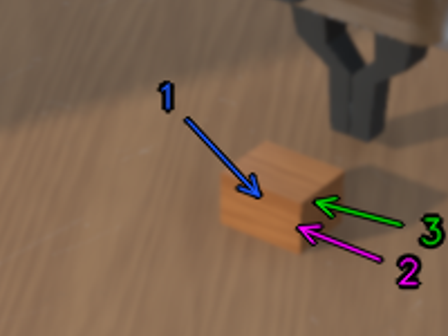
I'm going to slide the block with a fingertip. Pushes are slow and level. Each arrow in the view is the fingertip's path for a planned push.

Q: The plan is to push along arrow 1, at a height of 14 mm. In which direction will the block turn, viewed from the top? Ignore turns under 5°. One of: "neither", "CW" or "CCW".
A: CCW
